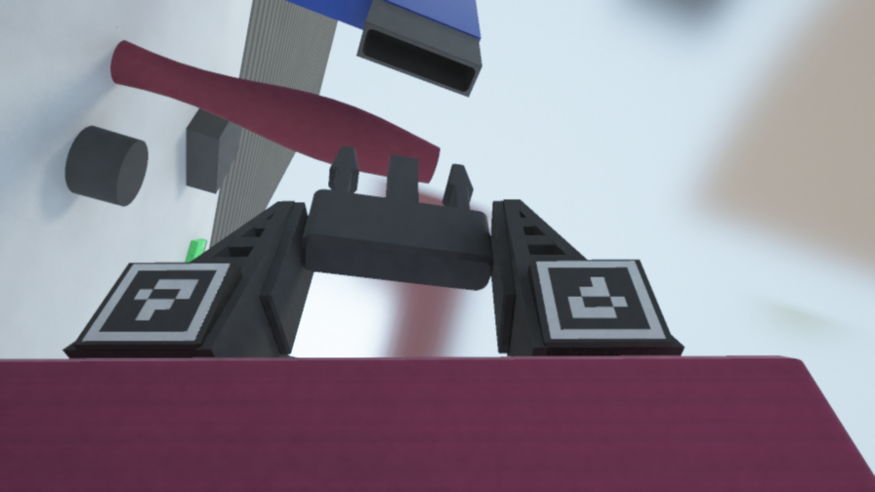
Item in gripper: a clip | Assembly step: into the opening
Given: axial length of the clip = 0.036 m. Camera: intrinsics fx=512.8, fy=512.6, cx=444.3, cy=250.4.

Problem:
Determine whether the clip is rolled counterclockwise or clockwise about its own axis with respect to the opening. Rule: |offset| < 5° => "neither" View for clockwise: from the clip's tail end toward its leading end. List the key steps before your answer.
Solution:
Across its leading end, its midline runs from (340, 158) to (462, 176)
Matched to the opening, that would run from (341, 149) to (459, 184)
So it's rolled about 9° counterclockwise
Answer: counterclockwise
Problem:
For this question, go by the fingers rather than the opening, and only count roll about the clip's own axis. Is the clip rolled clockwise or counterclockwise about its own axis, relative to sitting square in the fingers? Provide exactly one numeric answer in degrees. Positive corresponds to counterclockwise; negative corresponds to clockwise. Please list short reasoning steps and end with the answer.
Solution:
Across its leading end, its midline runs from (340, 158) to (462, 176)
Square in the fingers, that would run from (340, 169) to (463, 165)
So it's rolled about 13° clockwise
Answer: -13
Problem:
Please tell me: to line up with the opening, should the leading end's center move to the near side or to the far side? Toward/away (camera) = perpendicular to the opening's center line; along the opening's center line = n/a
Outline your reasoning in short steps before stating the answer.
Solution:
Leading end at (402, 167), opening at (419, 61)
Gap along the axis ≈ 49.9 mm
Pushed straight in, it lands at (412, 84)
Its miss has a component of 23.1 px to the far side
Scale that way ≈ 3.06 px/mm
Offset = 23.1 / 3.06 = 7.5 mm
Answer: near side
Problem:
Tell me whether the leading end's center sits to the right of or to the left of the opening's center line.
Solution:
left
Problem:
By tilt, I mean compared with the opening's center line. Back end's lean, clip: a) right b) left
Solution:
a
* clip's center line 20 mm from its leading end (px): (400, 217)
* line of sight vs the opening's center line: 21°
